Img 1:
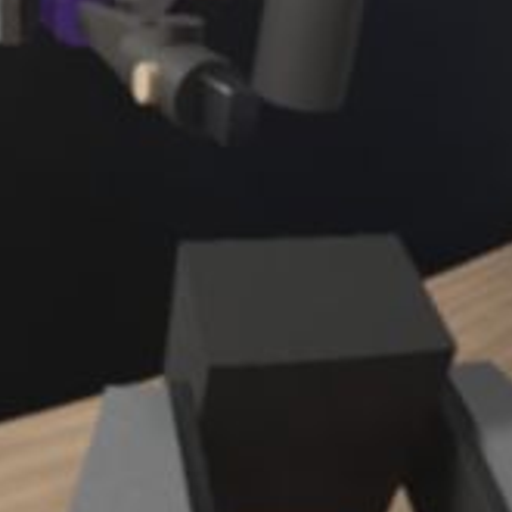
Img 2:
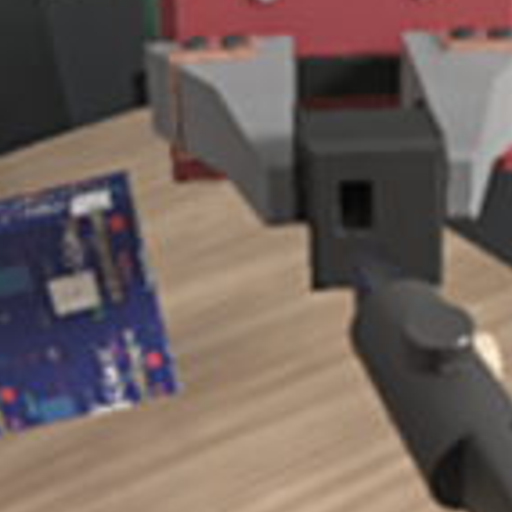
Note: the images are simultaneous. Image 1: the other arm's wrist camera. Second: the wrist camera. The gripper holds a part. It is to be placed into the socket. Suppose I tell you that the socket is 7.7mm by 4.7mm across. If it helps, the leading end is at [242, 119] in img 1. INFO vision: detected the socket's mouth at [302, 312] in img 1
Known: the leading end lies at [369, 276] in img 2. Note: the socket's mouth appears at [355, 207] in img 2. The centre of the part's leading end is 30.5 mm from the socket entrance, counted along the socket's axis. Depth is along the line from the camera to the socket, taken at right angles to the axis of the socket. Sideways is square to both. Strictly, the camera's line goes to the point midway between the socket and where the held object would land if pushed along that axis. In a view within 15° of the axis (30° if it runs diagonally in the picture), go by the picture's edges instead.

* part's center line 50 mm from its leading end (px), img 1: [106, 31]
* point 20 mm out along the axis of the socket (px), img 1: [256, 195]
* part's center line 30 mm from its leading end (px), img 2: [482, 464]
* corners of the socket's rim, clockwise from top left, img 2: [337, 182], [371, 180], [372, 231], [338, 233]
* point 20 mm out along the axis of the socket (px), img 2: [364, 268]
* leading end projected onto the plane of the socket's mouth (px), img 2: [353, 179]
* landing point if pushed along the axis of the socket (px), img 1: [311, 277]

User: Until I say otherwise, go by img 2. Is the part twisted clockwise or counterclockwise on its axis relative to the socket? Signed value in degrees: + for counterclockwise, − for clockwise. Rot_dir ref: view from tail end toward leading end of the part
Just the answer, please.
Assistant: 4

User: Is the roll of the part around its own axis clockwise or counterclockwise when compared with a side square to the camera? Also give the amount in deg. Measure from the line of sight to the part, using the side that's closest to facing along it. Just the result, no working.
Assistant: clockwise, 22°

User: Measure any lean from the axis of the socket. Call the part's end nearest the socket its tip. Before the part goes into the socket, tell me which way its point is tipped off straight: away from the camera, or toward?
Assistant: Toward

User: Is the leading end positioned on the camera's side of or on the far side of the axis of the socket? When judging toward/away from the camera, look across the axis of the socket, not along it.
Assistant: camera's side

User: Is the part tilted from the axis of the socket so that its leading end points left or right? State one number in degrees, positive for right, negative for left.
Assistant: -14

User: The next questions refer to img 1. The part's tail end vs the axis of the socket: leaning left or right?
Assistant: left

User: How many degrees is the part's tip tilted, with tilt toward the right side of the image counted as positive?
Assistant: 17°

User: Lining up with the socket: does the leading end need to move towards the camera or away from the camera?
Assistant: away

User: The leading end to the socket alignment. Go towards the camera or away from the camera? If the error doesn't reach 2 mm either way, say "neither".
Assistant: away
